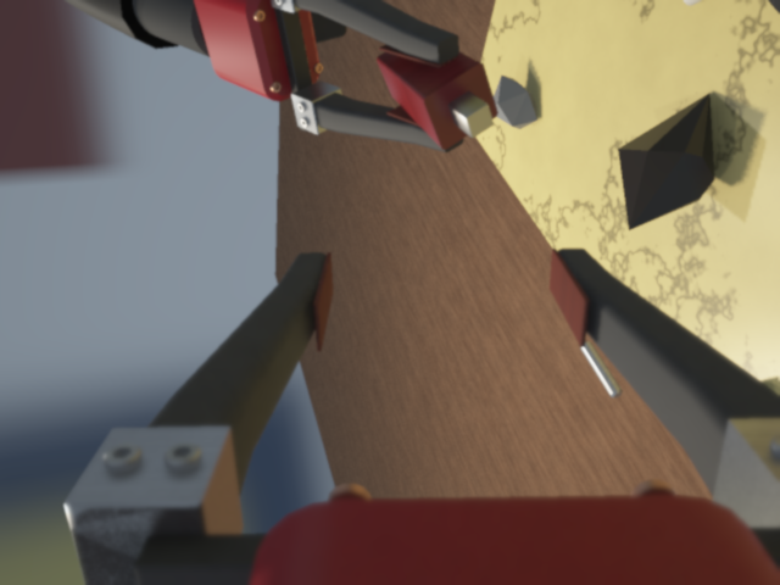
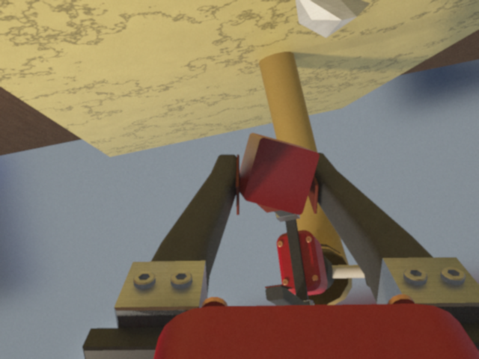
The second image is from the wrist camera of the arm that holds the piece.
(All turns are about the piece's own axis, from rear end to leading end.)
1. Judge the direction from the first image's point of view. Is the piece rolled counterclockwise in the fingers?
yes
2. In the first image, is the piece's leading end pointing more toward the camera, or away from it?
toward
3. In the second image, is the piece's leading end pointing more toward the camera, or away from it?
away
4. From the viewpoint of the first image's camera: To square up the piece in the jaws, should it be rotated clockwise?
yes
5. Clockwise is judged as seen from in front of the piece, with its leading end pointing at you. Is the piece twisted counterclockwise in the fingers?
yes
